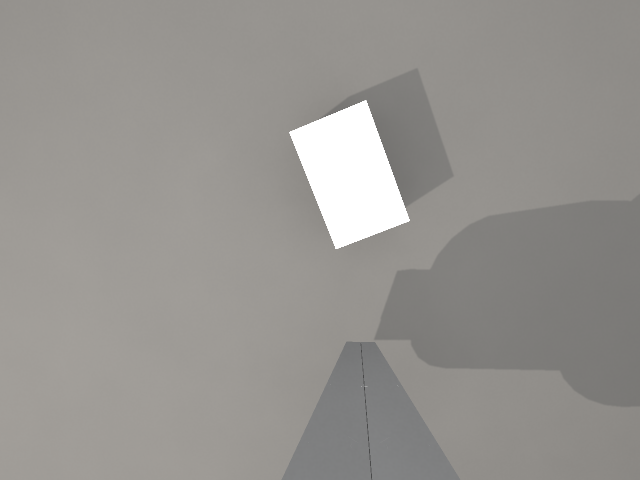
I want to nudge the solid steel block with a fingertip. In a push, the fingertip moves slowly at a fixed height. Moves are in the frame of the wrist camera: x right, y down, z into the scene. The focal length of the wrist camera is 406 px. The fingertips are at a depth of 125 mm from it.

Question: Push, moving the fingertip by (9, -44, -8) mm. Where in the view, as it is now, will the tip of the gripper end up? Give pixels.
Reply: (391, 213)

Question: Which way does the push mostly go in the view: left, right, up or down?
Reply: up

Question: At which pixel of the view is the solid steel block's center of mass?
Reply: (348, 176)

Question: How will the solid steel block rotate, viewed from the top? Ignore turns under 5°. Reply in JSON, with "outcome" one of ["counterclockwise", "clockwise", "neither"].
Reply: {"outcome": "counterclockwise"}

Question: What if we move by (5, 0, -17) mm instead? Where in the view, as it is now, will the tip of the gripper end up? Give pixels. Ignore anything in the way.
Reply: (385, 375)
